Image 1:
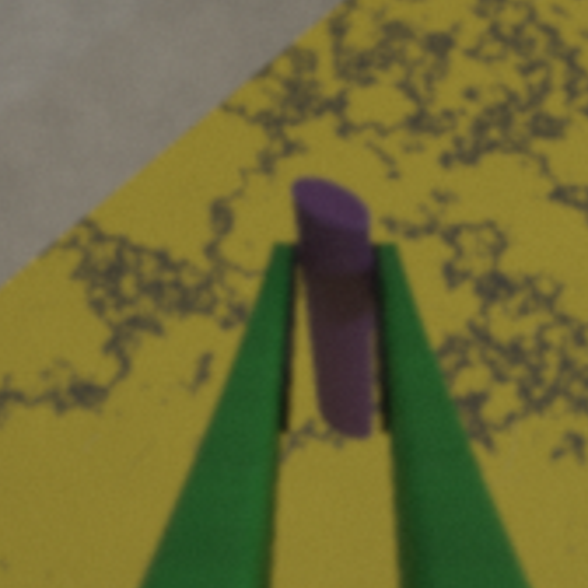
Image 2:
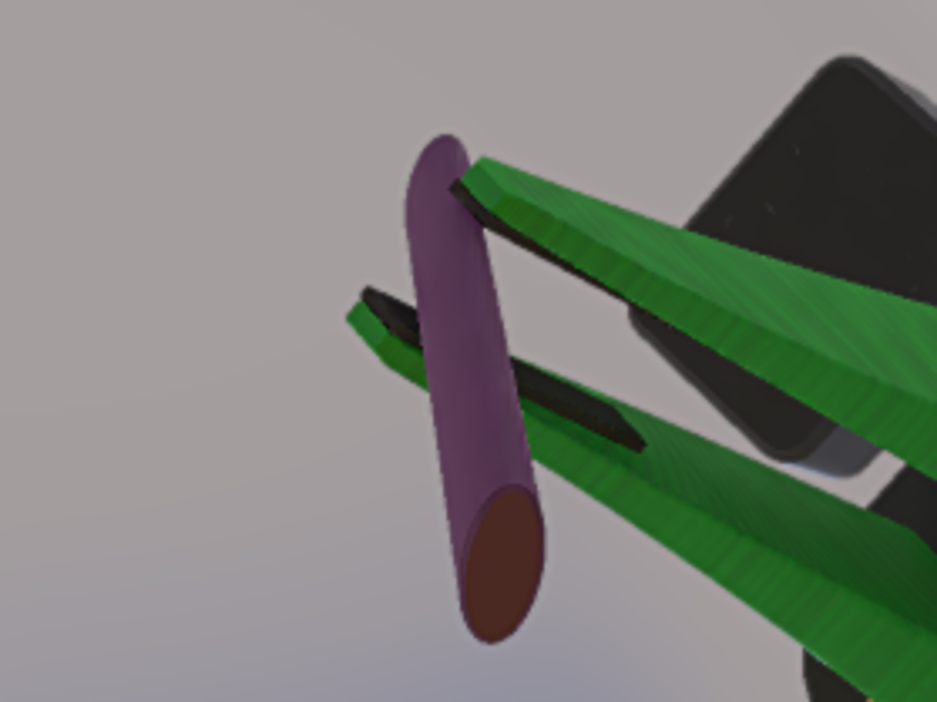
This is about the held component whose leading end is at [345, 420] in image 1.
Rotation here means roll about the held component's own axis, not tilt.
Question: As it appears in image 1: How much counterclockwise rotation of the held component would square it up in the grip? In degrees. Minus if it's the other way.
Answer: 31

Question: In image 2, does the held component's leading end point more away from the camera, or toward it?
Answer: Toward

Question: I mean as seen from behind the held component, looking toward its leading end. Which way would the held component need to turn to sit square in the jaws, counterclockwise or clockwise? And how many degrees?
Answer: Counterclockwise, 31°

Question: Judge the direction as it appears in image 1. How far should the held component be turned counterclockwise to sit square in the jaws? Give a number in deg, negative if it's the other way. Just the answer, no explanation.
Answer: 31
